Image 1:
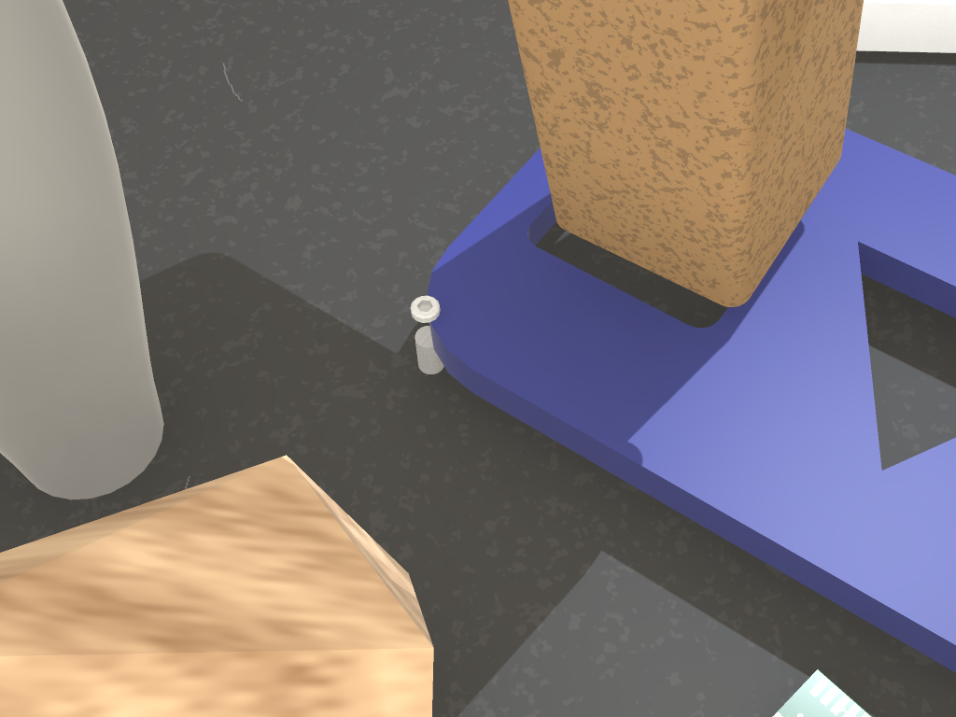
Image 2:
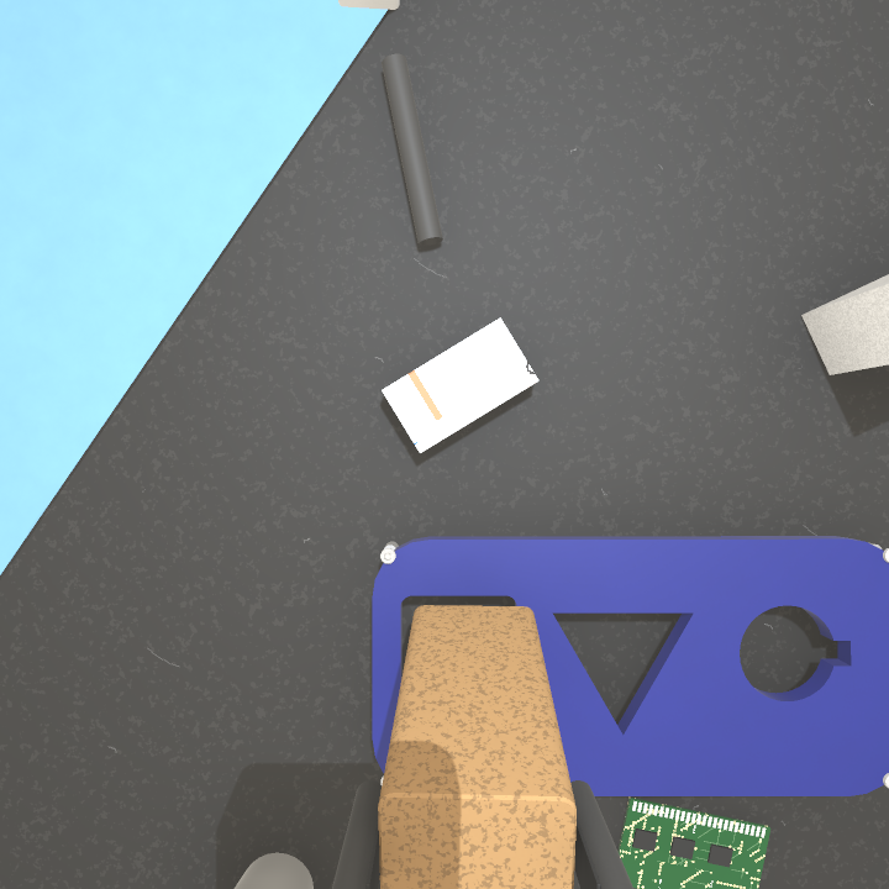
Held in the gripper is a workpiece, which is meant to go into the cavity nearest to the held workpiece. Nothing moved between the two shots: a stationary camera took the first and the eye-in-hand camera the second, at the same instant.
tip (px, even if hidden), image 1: (697, 186)
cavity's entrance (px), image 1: (666, 215)
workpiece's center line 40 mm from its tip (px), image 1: (692, 36)
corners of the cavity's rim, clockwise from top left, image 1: (631, 111), (812, 193), (707, 335), (519, 237)
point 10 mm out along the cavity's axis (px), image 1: (672, 178)
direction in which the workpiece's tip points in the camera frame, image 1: [0.18, 0.44, 0.88]
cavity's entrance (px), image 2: (458, 653)
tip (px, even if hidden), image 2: (473, 660)
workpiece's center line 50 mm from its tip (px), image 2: (474, 763)
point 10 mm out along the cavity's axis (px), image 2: (459, 663)
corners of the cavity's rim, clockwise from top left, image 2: (400, 595), (517, 595), (517, 712), (400, 712)
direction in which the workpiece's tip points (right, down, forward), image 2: [0.04, -0.20, 0.98]
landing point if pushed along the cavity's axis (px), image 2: (472, 650)
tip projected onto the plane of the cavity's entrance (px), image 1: (691, 222)
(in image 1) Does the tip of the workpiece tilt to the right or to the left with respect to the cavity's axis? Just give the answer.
right
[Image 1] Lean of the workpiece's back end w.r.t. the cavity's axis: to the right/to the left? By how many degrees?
left, 6°
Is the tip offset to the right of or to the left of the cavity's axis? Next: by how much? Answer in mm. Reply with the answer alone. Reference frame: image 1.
right, 5 mm
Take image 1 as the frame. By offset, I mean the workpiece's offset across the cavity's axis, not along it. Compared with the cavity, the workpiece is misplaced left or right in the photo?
Right
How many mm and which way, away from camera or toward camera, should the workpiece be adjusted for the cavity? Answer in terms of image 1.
1 mm away from the camera.
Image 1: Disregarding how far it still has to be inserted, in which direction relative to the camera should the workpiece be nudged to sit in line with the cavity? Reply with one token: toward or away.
away
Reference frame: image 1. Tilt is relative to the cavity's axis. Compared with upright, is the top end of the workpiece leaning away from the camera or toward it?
toward
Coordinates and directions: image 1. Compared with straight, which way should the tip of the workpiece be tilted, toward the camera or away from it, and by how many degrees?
Toward the camera, 9°
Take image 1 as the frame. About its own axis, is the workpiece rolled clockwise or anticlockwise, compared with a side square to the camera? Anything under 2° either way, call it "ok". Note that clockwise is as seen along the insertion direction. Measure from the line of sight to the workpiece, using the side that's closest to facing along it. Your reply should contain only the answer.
clockwise
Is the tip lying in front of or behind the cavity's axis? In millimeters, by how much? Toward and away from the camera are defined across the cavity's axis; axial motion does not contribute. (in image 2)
in front, 1 mm
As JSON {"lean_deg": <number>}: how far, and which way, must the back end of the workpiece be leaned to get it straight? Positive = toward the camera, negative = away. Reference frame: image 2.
{"lean_deg": 11}
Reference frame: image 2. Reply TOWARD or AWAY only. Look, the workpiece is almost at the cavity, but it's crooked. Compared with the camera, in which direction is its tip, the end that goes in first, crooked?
TOWARD
